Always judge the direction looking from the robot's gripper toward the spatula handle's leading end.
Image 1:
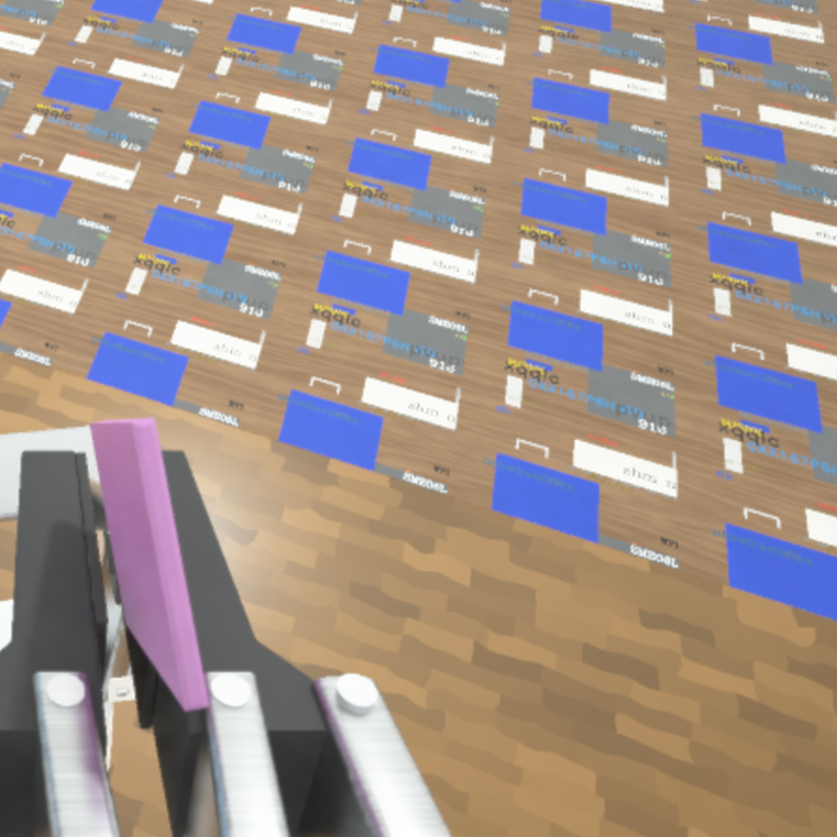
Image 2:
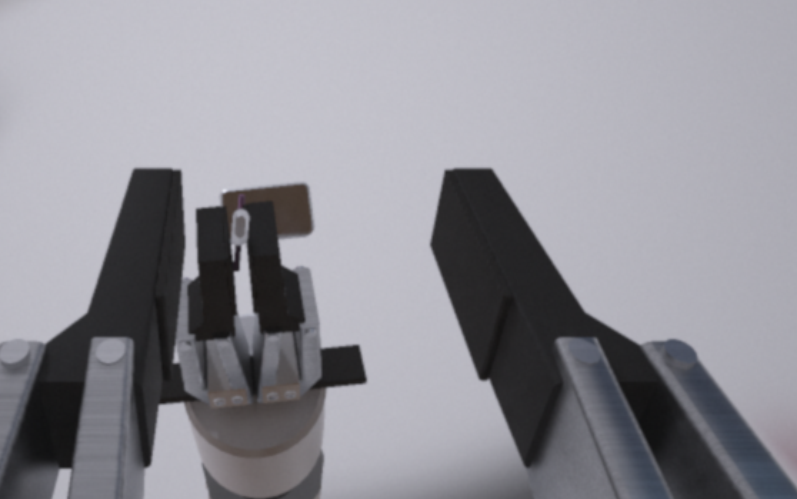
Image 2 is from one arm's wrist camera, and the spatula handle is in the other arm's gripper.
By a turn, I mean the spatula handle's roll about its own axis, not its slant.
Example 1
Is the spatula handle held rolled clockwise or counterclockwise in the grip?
counterclockwise
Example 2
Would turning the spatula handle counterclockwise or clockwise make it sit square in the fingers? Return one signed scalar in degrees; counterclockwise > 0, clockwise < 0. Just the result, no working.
-10
